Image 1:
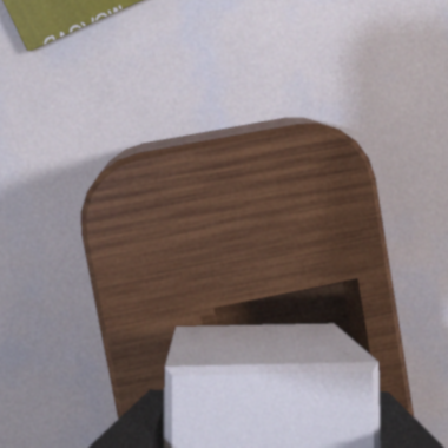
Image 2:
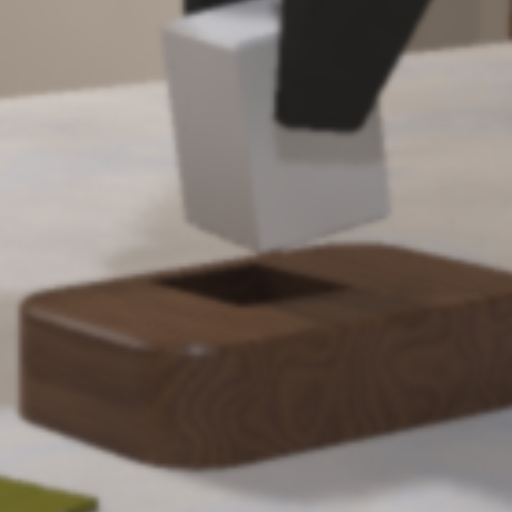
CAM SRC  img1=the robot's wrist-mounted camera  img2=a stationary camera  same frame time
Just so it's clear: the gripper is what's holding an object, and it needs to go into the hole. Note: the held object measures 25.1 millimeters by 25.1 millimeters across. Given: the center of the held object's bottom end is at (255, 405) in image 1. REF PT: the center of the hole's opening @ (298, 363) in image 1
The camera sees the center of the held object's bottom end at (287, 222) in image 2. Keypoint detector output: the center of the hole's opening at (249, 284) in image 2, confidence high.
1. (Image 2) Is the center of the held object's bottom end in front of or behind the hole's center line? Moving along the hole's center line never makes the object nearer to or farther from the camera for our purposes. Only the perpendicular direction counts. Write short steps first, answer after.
Image 2: leading end at (287, 222), hole at (249, 284)
Image 1: leading end at (255, 405), hole at (298, 363)
Let g be the gap along the axis, d the offset away from image 2's camera, and s the offset to the right in image 2
s ≈ 6.2 mm
In image 2 it looks 10.6 mm out along the axis: 0.98 g + 0.22 d = 10.6
In image 1 it looks 3.2 mm out along the axis: 0.37 g + 0.74 d + 0.56 s = 3.2
Solving: g = 12.3 mm, d = -6.5 mm
Answer: in front
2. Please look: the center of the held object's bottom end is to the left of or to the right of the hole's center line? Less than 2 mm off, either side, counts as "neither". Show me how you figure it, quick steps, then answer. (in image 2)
Leading end at (287, 222), hole at (249, 284)
Gap along the axis ≈ 12.3 mm
Pushed straight in, it lands at (285, 293)
Its miss has a component of 36.6 px to the right
Scale that way ≈ 5.92 px/mm
Offset = 36.6 / 5.92 = 6.2 mm
Answer: right
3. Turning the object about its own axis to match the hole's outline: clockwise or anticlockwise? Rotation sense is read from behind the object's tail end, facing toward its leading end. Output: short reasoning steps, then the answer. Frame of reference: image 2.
Across its leading end, its midline runs from (227, 240) to (346, 204)
Matched to the hole, that would run from (234, 242) to (338, 202)
So it's rolled about 11° clockwise
Answer: anticlockwise
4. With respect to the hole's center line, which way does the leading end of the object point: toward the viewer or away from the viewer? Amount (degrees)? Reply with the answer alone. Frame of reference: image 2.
7 degrees away
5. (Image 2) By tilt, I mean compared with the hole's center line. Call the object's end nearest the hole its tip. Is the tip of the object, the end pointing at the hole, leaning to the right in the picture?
Yes
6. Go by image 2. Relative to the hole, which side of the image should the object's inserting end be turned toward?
Left
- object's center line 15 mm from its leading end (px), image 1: (261, 429)
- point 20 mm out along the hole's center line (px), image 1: (318, 410)
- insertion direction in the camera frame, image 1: [-0.13, -0.07, 0.99]
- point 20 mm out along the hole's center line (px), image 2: (251, 170)
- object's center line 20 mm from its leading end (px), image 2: (273, 108)
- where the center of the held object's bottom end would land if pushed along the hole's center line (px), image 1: (249, 376)
